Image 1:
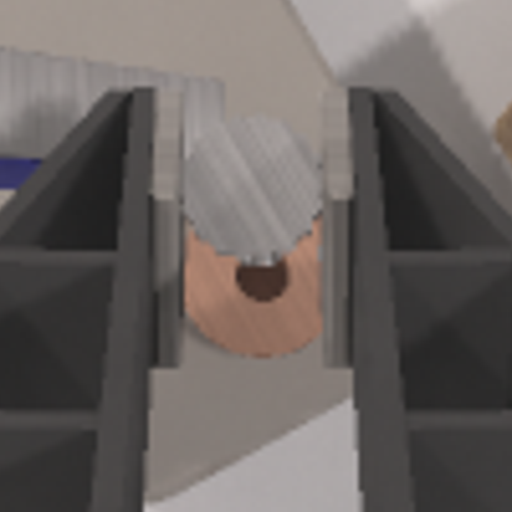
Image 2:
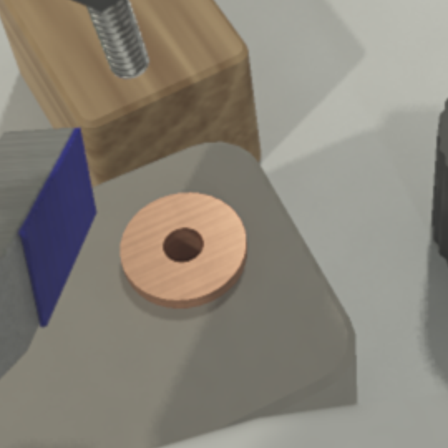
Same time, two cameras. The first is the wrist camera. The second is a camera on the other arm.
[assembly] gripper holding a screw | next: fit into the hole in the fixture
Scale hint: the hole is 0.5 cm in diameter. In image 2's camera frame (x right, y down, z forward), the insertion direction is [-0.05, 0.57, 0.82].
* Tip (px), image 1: (261, 242)
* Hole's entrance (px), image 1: (262, 274)
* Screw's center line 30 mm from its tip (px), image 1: (252, 188)
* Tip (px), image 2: (130, 64)
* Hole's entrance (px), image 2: (183, 245)
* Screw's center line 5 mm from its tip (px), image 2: (118, 32)
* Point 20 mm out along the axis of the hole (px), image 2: (161, 151)
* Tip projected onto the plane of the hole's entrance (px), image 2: (175, 246)
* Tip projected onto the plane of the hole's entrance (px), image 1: (260, 264)
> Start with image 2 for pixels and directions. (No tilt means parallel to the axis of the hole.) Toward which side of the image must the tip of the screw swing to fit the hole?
Left
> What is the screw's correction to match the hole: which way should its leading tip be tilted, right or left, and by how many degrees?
Left, 3.9 degrees
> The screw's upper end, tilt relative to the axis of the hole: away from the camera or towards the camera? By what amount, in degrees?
Towards, 0.2°
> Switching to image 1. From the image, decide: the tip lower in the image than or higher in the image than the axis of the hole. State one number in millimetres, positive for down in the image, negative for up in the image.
-1
